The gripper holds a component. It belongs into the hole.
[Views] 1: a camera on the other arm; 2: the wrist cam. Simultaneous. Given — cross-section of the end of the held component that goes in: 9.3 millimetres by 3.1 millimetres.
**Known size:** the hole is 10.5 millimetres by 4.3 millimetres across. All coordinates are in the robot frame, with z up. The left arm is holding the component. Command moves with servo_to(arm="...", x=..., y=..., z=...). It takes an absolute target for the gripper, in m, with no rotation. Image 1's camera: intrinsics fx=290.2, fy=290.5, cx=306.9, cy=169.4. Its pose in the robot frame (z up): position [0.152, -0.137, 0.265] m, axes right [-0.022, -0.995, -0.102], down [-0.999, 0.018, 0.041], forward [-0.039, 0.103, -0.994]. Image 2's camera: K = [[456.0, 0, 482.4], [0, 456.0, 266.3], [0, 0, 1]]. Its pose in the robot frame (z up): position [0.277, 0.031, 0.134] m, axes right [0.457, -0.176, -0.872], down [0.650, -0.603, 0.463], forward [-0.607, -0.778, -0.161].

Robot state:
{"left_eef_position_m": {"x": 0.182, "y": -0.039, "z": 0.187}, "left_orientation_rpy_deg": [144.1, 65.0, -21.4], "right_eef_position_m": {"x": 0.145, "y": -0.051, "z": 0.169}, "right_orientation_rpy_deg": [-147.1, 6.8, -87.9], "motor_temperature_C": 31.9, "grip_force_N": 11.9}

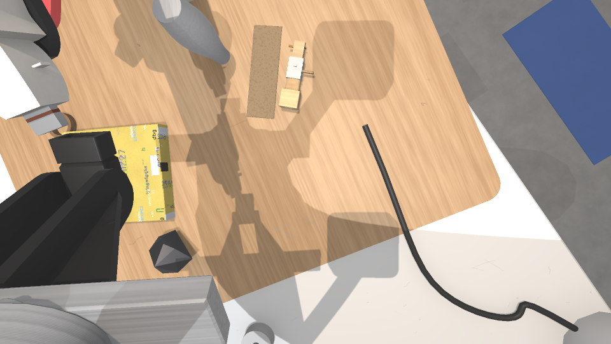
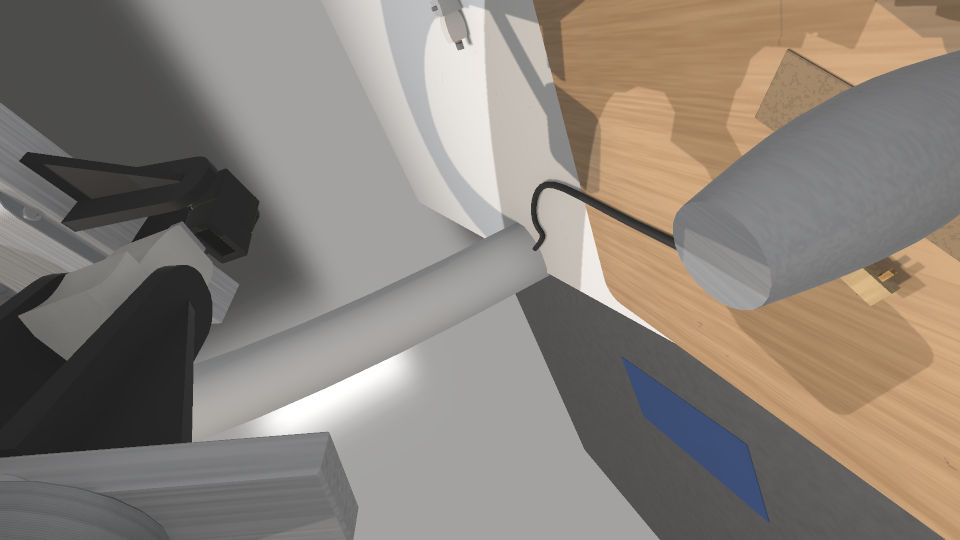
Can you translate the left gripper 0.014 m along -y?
servo_to(arm="left", x=0.182, y=-0.053, z=0.187)
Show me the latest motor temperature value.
31.9 C
